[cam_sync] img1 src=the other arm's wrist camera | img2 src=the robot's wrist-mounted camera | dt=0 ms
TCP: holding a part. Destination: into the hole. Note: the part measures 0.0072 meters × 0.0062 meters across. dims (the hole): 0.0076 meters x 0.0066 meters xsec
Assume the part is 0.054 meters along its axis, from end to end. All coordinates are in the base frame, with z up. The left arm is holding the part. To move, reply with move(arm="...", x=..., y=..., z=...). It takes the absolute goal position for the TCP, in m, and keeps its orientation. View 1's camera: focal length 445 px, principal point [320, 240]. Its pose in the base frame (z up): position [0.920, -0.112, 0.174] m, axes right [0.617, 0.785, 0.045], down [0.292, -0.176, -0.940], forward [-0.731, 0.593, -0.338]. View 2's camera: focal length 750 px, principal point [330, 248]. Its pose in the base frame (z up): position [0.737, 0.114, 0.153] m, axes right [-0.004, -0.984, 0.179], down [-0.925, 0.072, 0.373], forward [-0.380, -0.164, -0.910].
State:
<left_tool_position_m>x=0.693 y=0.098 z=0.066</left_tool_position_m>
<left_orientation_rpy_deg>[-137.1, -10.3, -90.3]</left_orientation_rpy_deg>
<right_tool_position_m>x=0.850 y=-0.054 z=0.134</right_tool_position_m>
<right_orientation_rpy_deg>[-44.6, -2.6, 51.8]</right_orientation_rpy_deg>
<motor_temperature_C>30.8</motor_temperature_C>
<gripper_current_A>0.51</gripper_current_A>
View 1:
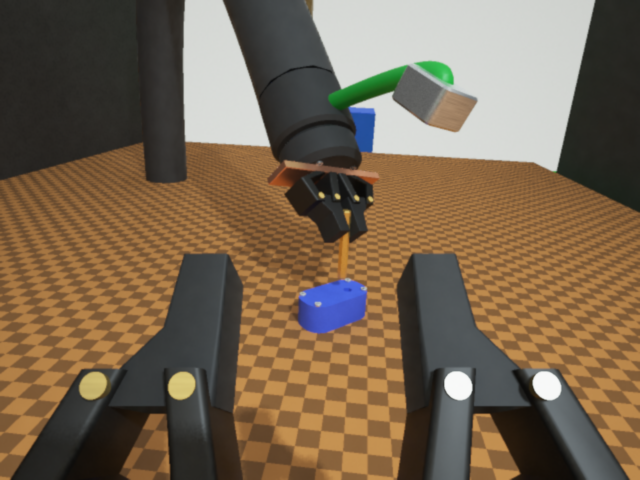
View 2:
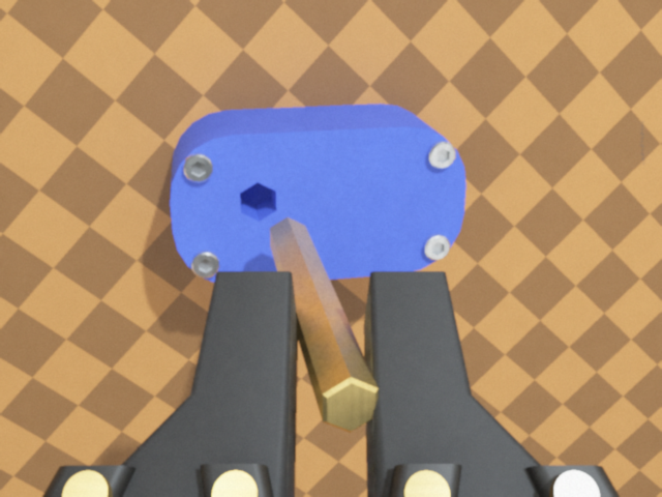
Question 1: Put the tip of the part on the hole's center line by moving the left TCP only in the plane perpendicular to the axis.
move(arm="left", x=0.696, y=0.102, z=0.066)
